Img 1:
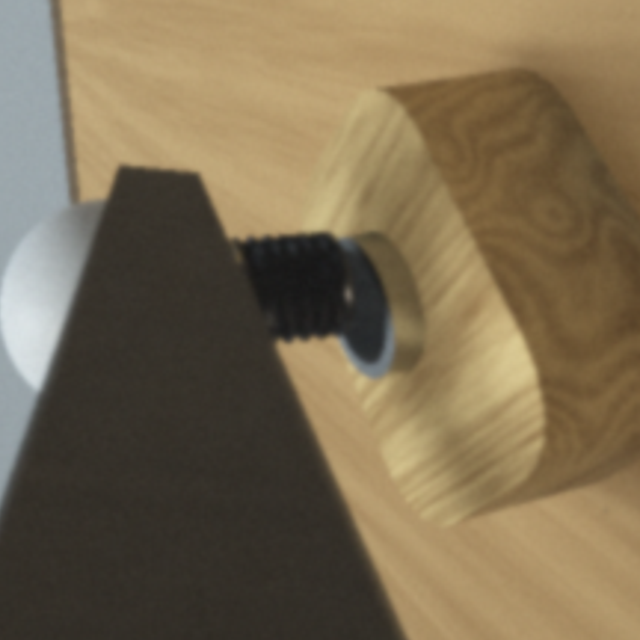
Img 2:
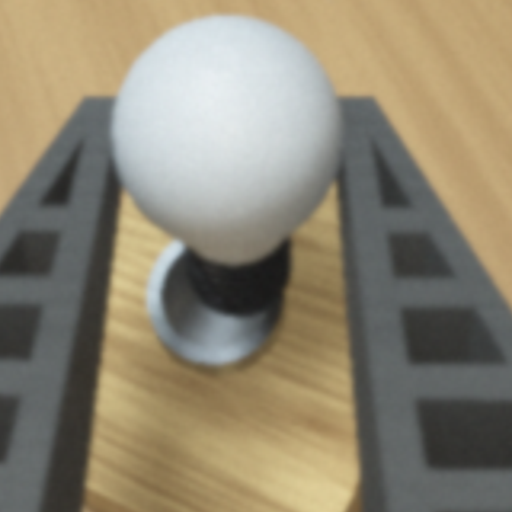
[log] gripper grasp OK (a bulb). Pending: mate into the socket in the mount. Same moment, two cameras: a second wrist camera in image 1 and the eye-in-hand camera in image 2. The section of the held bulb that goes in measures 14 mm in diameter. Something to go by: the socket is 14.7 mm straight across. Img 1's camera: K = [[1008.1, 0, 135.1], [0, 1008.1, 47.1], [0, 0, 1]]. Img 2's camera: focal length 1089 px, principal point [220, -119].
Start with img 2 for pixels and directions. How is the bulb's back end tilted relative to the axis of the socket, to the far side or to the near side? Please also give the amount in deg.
far side, 5°
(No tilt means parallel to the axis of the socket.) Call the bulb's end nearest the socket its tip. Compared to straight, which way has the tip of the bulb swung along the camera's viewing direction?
Toward the camera
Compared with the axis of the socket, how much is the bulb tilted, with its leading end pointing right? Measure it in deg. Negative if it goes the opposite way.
-3
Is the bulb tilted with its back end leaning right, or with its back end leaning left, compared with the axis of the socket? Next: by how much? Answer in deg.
right, 3°
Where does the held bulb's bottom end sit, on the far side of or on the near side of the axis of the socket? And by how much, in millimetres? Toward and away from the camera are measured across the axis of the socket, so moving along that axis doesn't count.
far side, 0.8 mm
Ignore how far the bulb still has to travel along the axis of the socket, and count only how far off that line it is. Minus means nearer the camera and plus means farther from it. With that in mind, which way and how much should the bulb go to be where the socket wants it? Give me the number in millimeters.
-0.8 mm
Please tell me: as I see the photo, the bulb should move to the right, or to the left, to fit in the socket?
To the left
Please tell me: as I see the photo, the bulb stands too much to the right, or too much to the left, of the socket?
Too much to the right
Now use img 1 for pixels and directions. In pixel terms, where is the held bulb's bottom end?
[333, 283]
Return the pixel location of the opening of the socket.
[356, 307]
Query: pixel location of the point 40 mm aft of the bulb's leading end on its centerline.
[23, 312]
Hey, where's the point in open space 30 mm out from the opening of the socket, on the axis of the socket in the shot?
[136, 353]
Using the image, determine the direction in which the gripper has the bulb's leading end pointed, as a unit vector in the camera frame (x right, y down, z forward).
[0.98, -0.04, 0.21]
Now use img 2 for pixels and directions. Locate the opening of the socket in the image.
[215, 291]
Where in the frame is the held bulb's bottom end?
[239, 269]
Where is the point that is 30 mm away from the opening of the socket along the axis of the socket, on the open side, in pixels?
[188, 181]
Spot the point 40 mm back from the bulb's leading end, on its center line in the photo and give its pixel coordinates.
[222, 74]
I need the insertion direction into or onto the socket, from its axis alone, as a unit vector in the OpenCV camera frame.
[0.10, 0.68, 0.73]
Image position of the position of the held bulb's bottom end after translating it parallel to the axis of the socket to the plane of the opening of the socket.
[241, 279]
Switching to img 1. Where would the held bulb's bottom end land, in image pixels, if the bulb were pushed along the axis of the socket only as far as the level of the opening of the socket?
[354, 279]
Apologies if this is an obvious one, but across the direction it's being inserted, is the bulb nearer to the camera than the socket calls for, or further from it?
nearer
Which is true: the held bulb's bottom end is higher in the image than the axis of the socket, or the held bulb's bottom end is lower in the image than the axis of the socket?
higher
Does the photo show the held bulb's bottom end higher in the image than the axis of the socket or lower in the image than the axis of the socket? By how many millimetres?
higher, 3.5 mm
